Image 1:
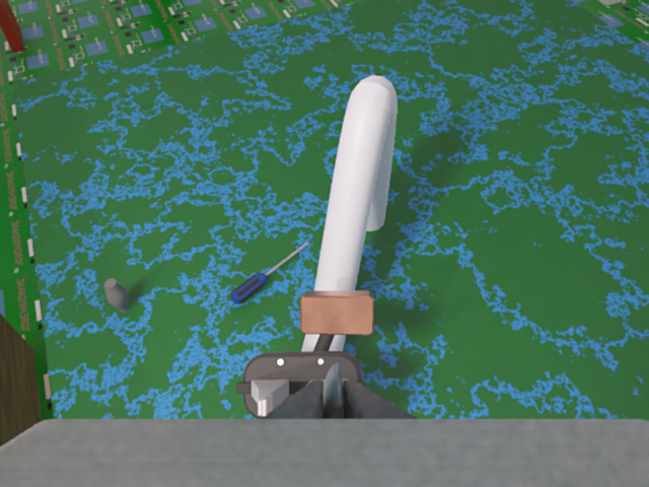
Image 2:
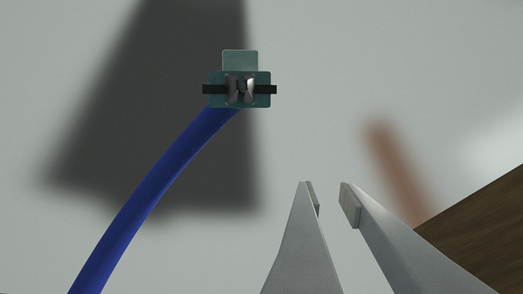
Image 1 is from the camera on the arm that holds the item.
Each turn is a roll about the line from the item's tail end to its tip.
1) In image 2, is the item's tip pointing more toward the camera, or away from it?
Toward

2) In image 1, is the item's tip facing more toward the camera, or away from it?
Away

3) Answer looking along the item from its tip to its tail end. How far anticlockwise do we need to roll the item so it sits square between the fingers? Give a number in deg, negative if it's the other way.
-16
